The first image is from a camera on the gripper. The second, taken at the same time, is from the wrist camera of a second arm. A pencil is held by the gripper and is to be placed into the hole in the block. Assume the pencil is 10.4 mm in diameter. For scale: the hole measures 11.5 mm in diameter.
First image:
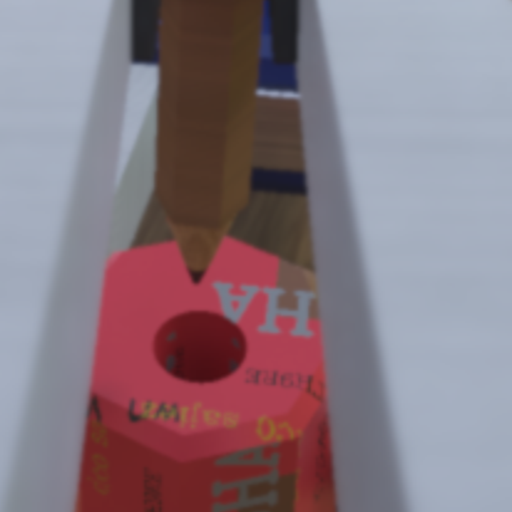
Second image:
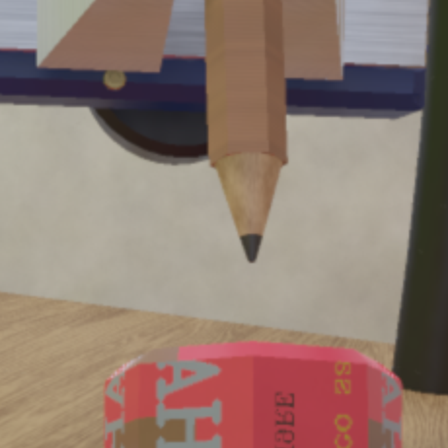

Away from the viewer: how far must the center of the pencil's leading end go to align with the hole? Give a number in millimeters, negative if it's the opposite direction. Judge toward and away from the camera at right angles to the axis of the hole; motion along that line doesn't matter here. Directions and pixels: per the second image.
-4

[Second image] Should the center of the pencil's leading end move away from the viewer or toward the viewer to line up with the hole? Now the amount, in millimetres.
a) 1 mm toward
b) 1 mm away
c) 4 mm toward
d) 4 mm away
c

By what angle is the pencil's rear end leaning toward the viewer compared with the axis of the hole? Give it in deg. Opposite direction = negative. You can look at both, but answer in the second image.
-1

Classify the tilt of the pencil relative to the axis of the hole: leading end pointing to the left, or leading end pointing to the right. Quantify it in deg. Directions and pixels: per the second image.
2 deg right

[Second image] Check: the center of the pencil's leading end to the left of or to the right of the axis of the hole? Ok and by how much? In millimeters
0 mm
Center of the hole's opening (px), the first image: (200, 346)
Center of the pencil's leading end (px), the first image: (196, 280)
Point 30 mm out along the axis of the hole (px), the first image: (202, 159)
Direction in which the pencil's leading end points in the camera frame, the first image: [-0.03, 0.83, 0.56]
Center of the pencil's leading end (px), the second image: (251, 261)
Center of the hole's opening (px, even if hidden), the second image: (251, 369)
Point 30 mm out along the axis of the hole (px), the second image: (251, 139)
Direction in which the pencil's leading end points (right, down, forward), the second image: [0.03, 0.99, -0.11]
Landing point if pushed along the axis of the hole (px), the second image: (251, 374)
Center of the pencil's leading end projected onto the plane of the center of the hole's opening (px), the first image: (195, 370)

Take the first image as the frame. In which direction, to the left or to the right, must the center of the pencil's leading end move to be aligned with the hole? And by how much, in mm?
1 mm right
